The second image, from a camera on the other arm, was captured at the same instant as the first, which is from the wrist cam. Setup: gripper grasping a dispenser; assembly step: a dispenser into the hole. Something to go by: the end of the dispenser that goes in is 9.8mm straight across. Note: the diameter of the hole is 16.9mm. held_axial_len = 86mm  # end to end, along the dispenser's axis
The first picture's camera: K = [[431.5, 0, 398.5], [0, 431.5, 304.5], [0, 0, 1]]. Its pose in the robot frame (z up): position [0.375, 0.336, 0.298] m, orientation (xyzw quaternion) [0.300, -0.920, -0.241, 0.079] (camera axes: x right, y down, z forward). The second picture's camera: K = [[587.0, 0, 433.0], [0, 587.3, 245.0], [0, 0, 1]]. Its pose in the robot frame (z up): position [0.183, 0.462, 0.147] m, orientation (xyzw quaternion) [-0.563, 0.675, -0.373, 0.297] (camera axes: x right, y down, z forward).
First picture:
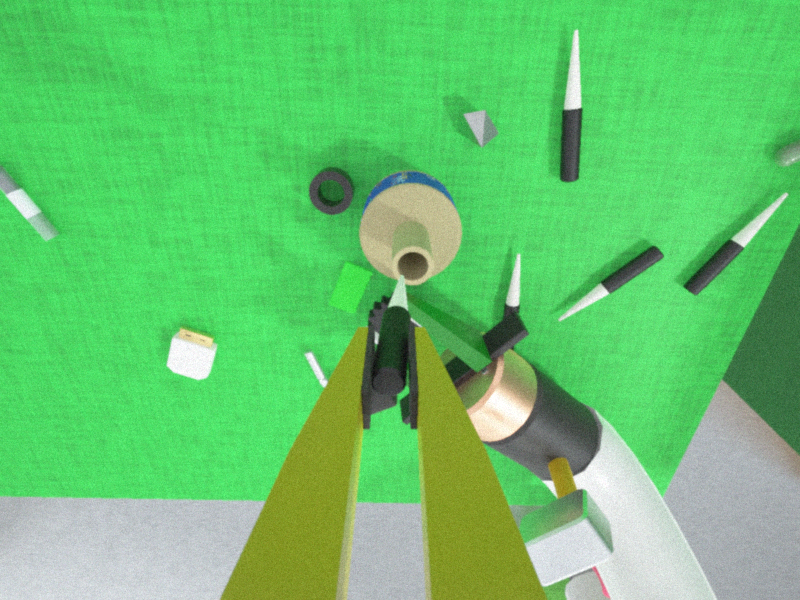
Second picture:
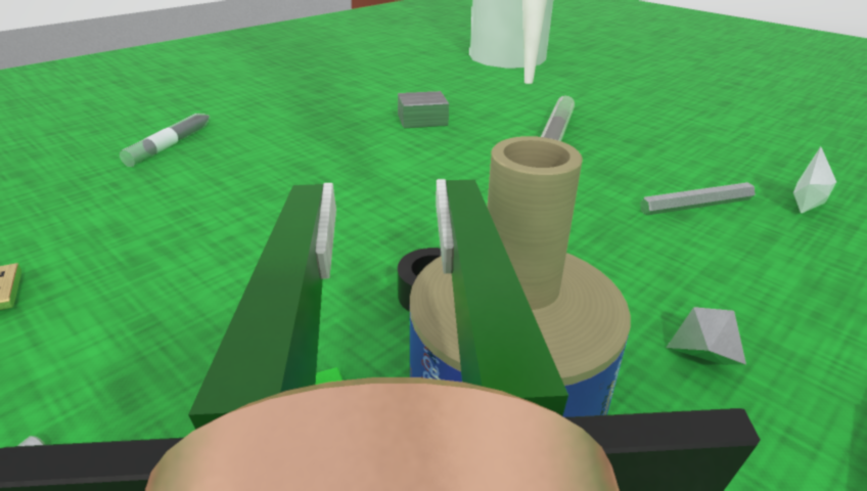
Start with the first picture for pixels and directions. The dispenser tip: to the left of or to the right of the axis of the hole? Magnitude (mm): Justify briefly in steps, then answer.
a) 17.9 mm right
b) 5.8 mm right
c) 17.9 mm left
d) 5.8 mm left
Leading end at [402, 276], hole at [412, 266]
Gap along the axis ≈ 16.5 mm
Pushed straight in, it lands at [401, 263]
Its miss has a component of 10.7 px to the left
Scale that way ≈ 1.86 px/mm
Offset = 10.7 / 1.86 = 5.8 mm
So: d

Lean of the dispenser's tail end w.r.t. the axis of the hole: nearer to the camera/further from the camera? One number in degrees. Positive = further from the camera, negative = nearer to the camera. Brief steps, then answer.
If it were straight, the dispenser would be seen about 26° from end-on
It's seen about 24° from end-on
Its tail end leans 26 - 24 = 2° nearer to the camera, so its leading end points further from the camera
So: -2

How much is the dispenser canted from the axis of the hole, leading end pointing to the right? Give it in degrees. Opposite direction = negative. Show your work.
Leading end at [402, 276]
50 mm back along its center line: [395, 328]
If it were straight, that would be at [402, 330]
The difference has a component of 7.3 px to the left
At about 2.49 px/mm, that's 7.3 / 2.49 = 2.9 mm
Its tail end leans asin(2.9 / 50) = 3° that way, so its leading end points to the right
So: 3

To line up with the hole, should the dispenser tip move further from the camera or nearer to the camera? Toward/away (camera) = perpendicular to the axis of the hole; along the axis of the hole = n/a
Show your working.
The first picture: leading end at [402, 276], hole at [412, 266]
The second picture: leading end at [528, 82], hole at [536, 153]
Let g be the gap along the axis, d the offset away from the first picture's camera, and s the offset to the right in the first picture
s ≈ -5.8 mm
In the first picture it looks 4.9 mm out along the axis: 0.41 g + 0.91 d + 0.03 s = 4.9
In the second picture it looks 16.9 mm out along the axis: 0.92 g - 0.35 d - 0.19 s = 16.9
Solving: g = 16.5 mm, d = -1.8 mm
So: Further
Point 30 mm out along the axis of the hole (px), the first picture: [414, 292]
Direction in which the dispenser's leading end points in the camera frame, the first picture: [0.06, -0.47, 0.88]
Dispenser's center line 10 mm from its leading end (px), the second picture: [531, 40]
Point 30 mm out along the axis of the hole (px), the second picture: [552, 31]
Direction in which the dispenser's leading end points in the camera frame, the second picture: [0.01, 0.87, 0.50]
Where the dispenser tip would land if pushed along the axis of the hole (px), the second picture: [521, 144]
